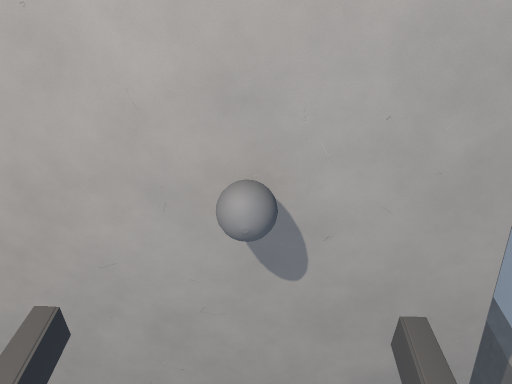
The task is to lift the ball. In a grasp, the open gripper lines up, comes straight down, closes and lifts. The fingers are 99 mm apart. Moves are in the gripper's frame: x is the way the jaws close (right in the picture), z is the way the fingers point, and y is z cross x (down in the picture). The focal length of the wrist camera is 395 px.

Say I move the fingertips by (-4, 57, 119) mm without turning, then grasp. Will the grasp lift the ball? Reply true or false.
false

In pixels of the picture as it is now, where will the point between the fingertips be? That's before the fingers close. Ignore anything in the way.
(241, 224)
